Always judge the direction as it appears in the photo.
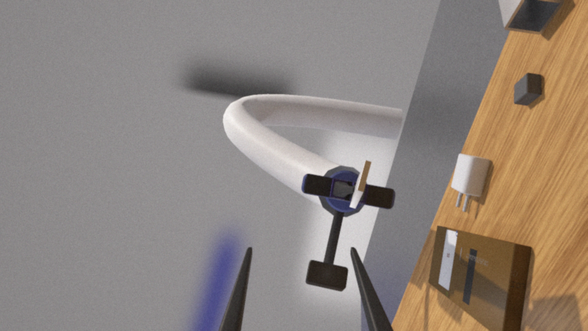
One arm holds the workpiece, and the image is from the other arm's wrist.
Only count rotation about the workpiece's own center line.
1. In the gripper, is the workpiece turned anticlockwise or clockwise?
clockwise
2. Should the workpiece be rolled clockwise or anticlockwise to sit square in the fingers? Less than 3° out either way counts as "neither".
anticlockwise
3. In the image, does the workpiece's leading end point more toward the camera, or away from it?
toward
